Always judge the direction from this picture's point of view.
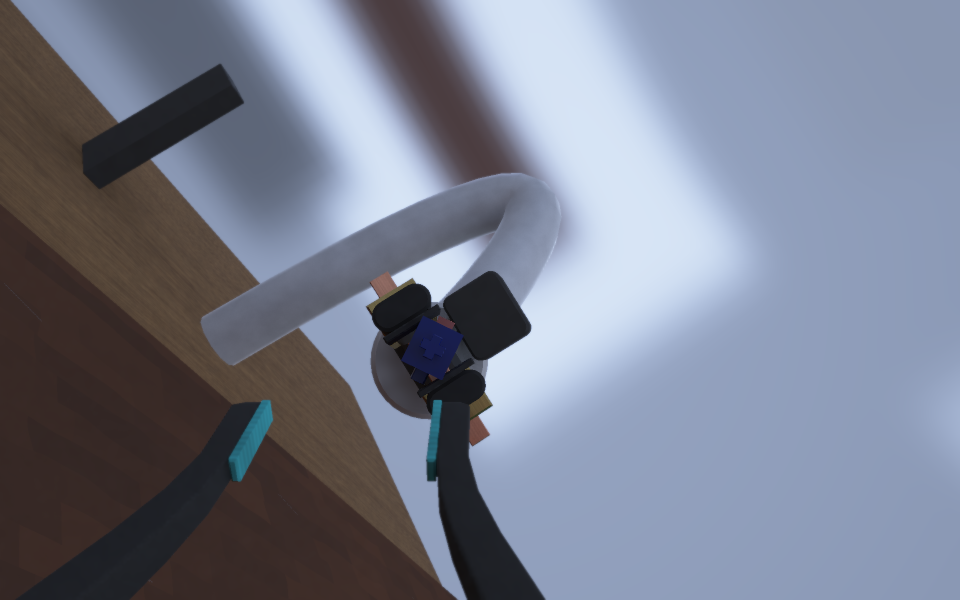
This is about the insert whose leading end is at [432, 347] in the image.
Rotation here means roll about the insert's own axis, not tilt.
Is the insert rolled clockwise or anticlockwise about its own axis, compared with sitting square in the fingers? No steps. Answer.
Anticlockwise
